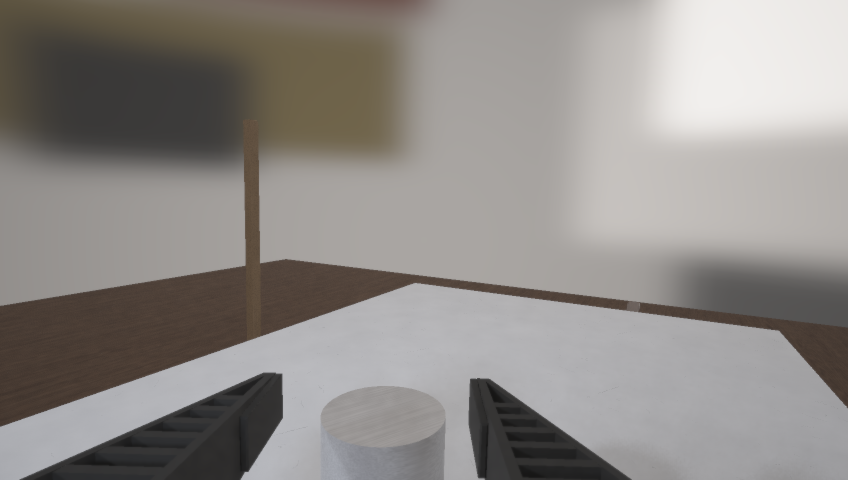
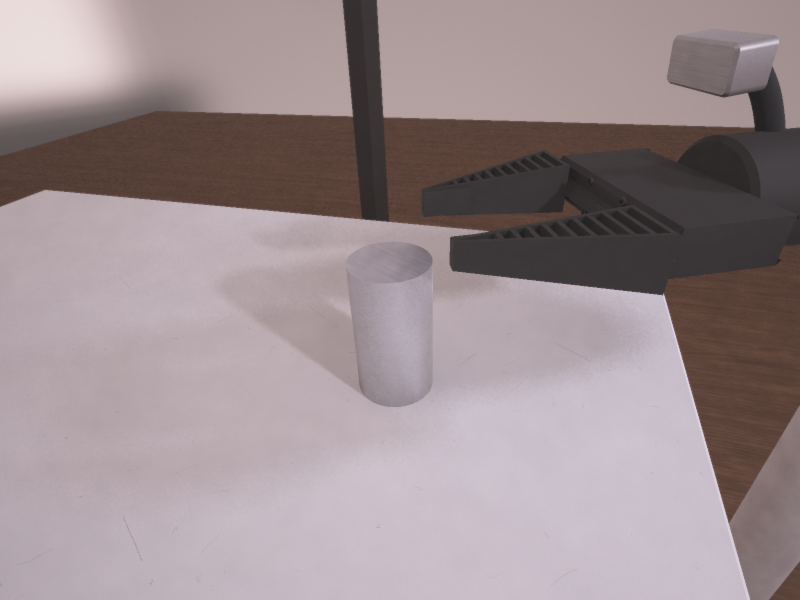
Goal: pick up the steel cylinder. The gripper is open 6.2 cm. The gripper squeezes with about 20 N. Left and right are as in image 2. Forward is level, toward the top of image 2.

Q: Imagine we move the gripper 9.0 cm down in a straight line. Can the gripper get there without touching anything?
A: No
